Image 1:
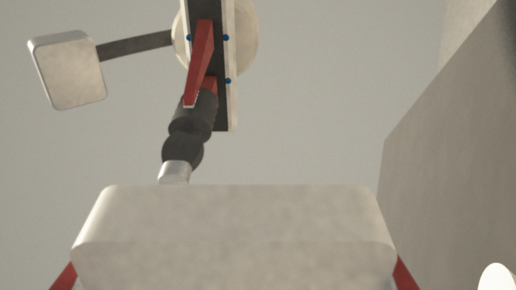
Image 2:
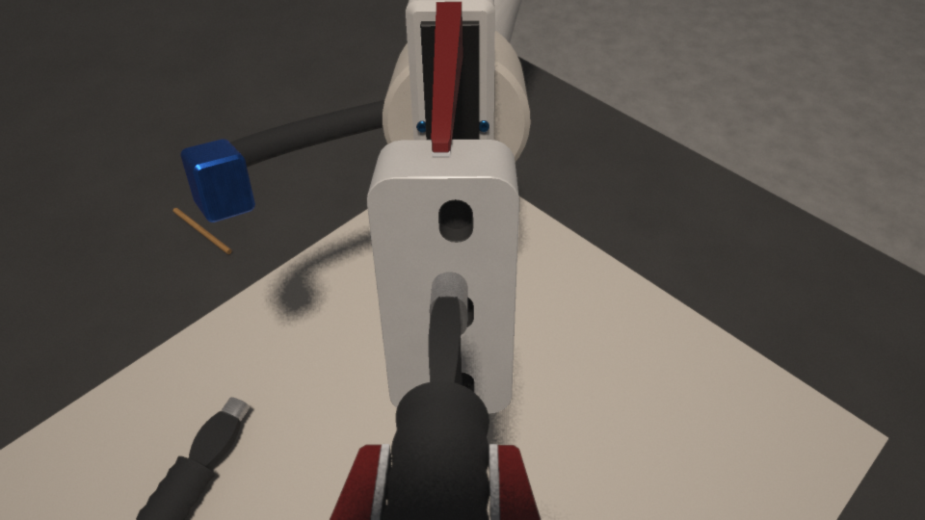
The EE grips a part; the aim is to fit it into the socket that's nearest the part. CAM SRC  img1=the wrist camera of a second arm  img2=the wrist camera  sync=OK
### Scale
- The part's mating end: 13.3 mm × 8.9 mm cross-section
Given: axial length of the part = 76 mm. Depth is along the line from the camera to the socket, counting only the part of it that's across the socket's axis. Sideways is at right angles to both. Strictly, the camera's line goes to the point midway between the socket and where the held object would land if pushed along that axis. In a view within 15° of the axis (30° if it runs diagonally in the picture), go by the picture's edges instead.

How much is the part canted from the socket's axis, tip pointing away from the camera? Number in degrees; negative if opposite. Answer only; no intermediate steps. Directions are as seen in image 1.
1
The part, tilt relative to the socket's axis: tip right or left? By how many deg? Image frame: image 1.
left, 1°
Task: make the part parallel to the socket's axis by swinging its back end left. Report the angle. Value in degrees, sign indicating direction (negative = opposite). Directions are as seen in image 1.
1
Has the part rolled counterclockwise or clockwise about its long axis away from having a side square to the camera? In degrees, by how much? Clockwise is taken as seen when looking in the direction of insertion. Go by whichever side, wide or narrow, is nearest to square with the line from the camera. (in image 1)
clockwise, 21°
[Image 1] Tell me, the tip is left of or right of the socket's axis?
right
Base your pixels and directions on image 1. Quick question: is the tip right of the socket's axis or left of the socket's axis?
right
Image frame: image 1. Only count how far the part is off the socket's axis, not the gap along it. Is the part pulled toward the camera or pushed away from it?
pulled
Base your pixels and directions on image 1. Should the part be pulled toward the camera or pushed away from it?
pushed
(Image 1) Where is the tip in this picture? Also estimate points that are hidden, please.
[172, 182]
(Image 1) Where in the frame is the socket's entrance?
[150, 234]
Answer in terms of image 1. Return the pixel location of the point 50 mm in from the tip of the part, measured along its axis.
[192, 122]
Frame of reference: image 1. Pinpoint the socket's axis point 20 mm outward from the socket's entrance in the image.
[162, 197]
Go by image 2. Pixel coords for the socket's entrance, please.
[455, 221]
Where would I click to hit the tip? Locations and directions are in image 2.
[450, 292]
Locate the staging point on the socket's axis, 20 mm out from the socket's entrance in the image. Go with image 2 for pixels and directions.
[454, 261]
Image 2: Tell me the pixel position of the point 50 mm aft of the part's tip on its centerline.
[440, 459]
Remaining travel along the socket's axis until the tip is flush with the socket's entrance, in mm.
29 mm
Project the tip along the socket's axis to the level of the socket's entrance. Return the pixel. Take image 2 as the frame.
[453, 229]
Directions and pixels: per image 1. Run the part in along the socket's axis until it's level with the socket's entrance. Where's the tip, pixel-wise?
[157, 233]
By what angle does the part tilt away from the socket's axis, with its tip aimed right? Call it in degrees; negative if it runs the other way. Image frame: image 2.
0
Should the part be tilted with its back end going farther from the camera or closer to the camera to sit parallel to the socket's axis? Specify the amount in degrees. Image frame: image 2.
closer, 1°
